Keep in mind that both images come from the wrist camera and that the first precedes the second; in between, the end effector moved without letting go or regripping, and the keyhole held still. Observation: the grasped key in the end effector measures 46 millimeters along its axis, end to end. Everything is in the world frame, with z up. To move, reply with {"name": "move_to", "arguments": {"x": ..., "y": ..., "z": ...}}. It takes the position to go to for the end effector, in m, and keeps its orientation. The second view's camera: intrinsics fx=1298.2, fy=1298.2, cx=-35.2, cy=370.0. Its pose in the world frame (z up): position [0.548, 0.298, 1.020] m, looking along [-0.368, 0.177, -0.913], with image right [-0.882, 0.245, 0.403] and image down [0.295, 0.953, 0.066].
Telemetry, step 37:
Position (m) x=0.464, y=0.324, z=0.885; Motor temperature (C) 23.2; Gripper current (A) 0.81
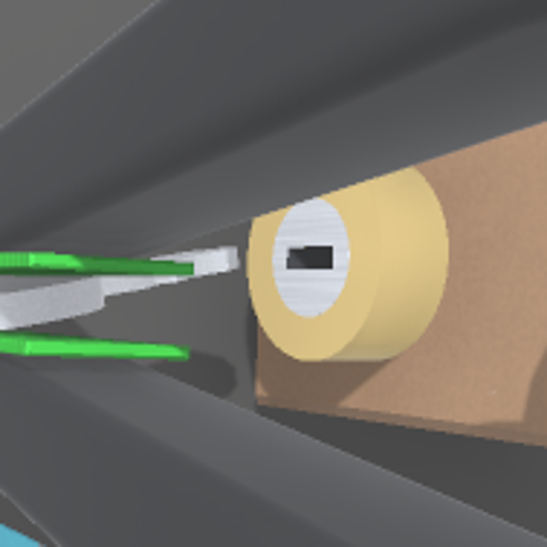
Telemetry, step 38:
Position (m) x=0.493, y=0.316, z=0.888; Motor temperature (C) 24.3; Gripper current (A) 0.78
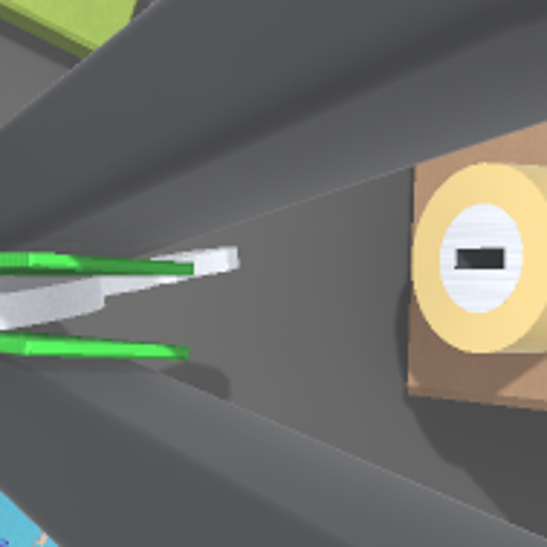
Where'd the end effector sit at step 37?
x=0.464, y=0.324, z=0.885
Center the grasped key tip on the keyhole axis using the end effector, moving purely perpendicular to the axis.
{"name": "move_to", "arguments": {"x": 0.493, "y": 0.315, "z": 0.888}}
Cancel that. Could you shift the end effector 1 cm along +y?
{"name": "move_to", "arguments": {"x": 0.493, "y": 0.326, "z": 0.888}}
